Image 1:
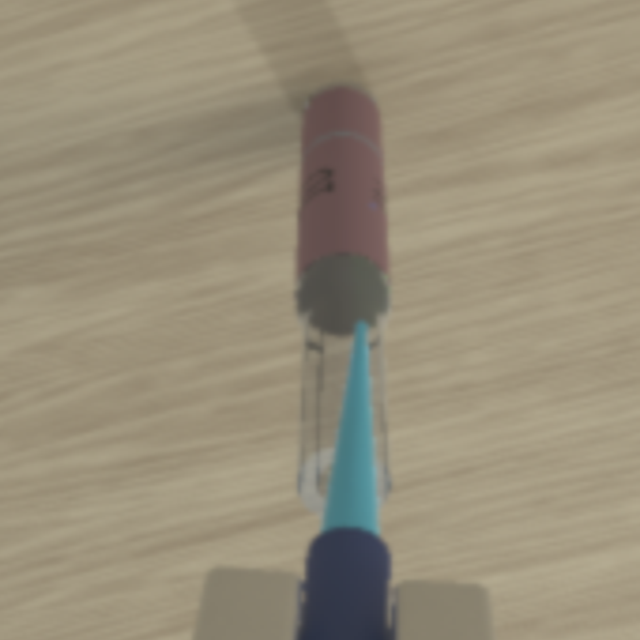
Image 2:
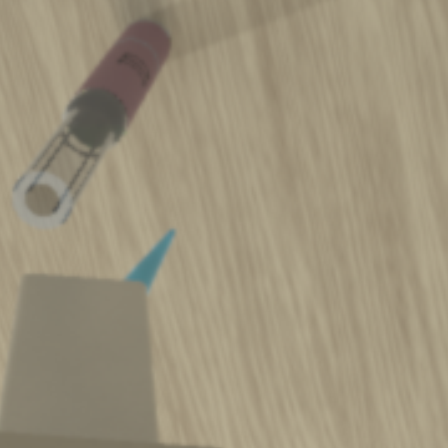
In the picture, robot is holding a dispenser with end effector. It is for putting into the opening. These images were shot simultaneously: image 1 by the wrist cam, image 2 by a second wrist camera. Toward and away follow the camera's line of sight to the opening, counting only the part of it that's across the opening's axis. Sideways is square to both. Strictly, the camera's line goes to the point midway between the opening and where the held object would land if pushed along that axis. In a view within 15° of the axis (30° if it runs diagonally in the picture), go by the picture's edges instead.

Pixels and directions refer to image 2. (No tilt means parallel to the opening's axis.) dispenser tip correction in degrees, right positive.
-6
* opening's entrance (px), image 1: (344, 484)
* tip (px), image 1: (361, 325)
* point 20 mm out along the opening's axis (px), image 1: (344, 572)
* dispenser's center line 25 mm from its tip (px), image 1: (354, 447)
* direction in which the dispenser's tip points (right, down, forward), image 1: [0.05, -0.61, 0.79]
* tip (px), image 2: (172, 231)
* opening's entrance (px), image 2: (41, 200)
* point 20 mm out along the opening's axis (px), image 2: (16, 239)
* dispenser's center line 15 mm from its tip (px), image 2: (154, 259)
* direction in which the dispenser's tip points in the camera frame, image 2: [0.33, -0.30, 0.89]
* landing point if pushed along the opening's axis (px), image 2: (175, 224)
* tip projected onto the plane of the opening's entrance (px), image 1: (361, 311)
